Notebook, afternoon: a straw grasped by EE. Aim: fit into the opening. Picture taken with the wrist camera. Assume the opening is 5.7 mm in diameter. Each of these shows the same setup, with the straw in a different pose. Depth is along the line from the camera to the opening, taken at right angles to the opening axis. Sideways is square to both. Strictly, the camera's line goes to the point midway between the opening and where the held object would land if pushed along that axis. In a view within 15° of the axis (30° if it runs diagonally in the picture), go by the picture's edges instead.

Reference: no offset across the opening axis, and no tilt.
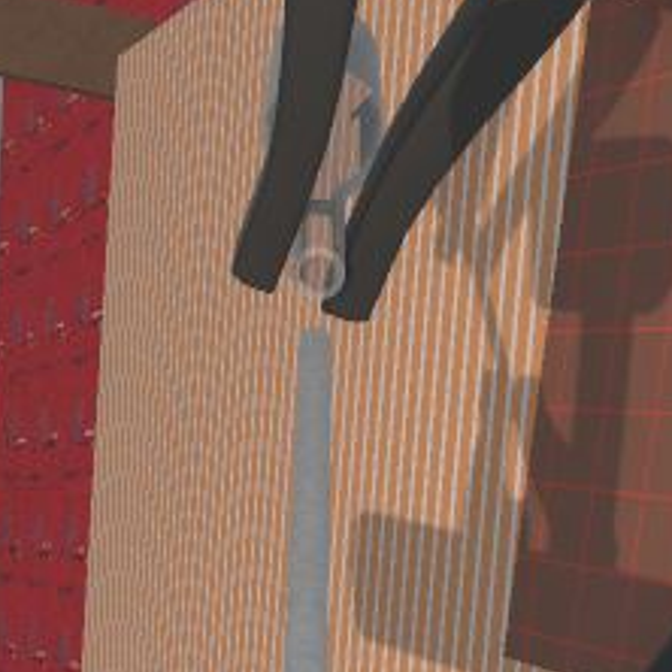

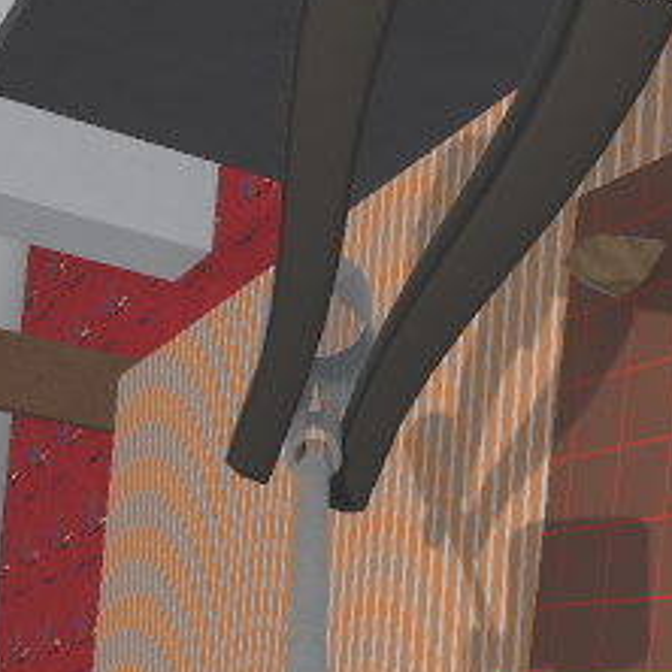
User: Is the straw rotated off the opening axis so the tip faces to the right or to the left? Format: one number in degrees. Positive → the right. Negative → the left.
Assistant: 0

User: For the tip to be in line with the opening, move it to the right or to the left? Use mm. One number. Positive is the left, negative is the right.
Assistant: 0.0

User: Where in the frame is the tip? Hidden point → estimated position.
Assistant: (313, 469)

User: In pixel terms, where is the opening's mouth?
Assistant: (313, 456)

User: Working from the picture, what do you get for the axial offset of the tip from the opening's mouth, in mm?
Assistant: 6.0

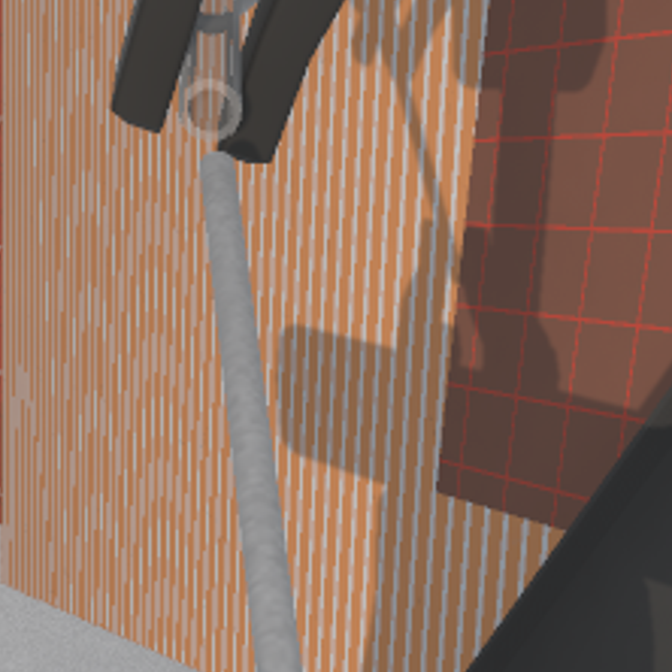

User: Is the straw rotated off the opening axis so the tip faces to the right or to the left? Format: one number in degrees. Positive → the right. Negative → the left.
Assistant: -5

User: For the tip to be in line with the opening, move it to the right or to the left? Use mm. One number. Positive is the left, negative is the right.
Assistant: +1.0

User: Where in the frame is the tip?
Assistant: (216, 166)

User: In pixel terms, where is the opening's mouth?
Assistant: (209, 110)

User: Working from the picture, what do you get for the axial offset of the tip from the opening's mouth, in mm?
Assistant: 11.3

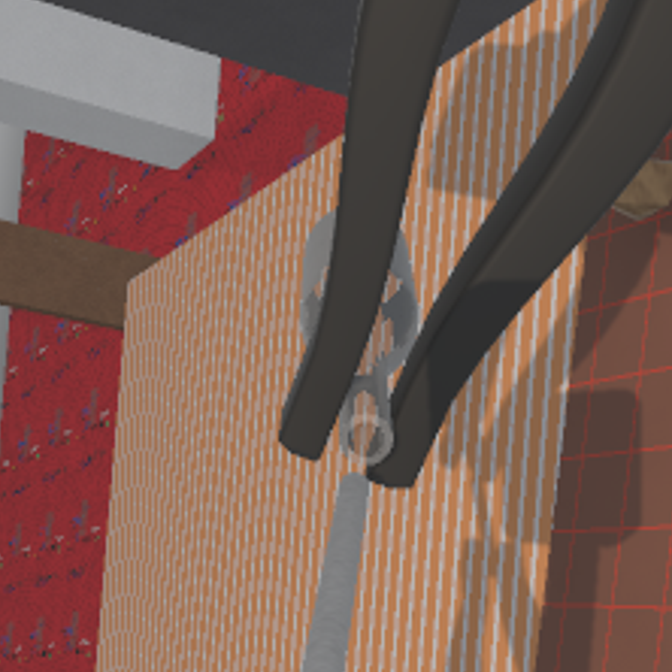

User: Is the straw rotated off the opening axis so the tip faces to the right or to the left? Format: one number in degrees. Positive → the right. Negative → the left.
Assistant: +3

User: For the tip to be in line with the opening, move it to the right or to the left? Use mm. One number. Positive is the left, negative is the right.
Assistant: -2.1

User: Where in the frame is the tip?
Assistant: (354, 487)

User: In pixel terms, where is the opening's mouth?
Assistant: (366, 439)

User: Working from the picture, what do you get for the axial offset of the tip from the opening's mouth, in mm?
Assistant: 13.6

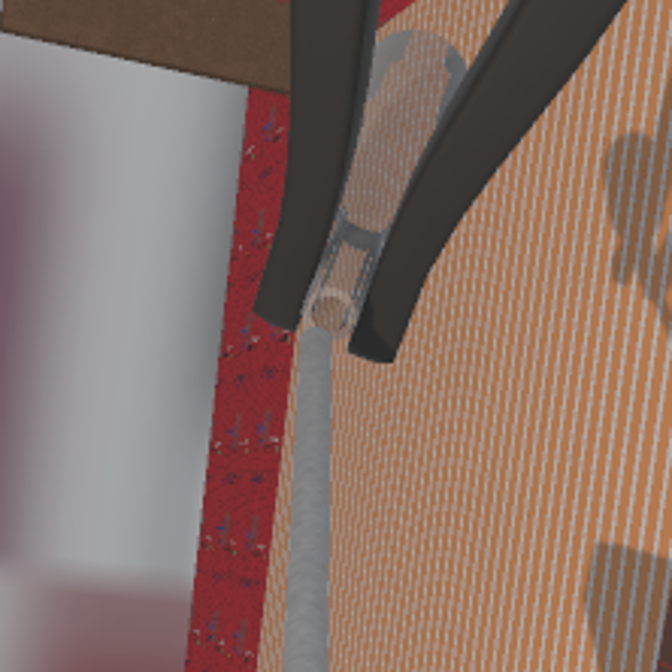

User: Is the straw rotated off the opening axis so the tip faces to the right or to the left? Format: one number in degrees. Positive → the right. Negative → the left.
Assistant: -8

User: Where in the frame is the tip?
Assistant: (315, 341)

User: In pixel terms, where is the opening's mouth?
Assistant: (329, 314)

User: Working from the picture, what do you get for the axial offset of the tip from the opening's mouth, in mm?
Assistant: 12.7

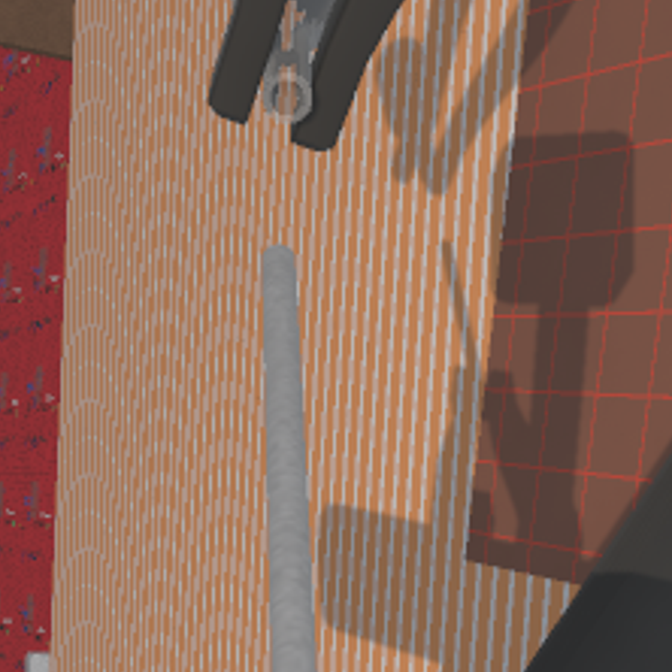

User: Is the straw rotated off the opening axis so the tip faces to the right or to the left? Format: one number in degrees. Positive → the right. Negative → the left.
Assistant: -1

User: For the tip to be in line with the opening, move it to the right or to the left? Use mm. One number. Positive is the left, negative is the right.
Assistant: -1.2

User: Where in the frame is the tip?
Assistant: (278, 259)

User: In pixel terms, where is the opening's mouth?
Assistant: (287, 98)

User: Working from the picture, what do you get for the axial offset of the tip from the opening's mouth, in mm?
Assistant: 63.4

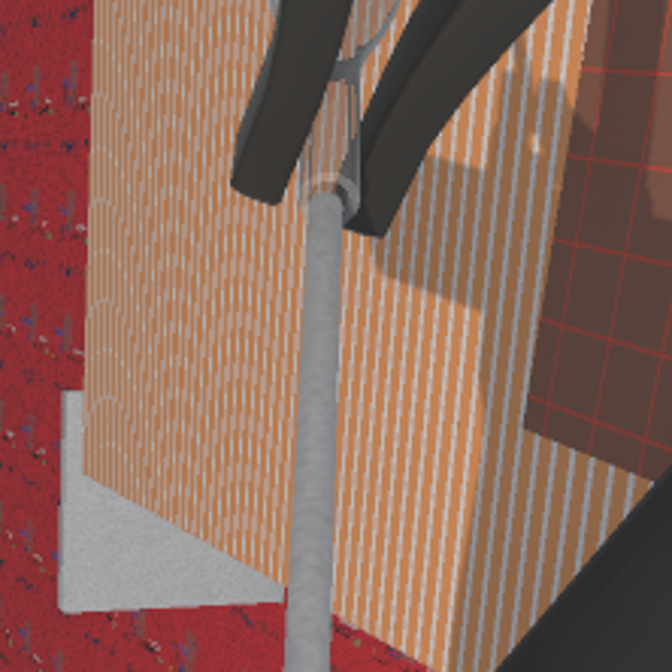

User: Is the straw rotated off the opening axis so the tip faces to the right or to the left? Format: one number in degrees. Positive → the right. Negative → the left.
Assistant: 0

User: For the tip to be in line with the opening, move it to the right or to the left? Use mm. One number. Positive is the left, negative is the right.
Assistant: -0.4

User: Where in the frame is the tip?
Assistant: (325, 207)

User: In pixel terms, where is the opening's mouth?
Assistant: (328, 200)

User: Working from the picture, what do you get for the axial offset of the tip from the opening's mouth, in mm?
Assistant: 5.2

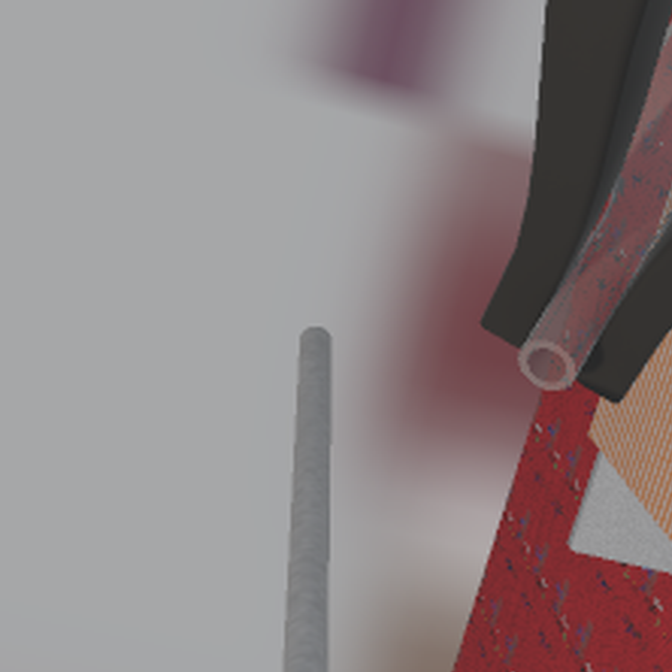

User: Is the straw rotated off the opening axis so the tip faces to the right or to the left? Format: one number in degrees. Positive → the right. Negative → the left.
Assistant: -16

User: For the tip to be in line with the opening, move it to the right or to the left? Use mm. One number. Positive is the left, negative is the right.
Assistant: -28.2

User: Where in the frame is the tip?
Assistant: (315, 341)

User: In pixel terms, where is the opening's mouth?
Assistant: (546, 365)

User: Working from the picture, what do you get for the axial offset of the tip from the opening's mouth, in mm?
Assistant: 8.2
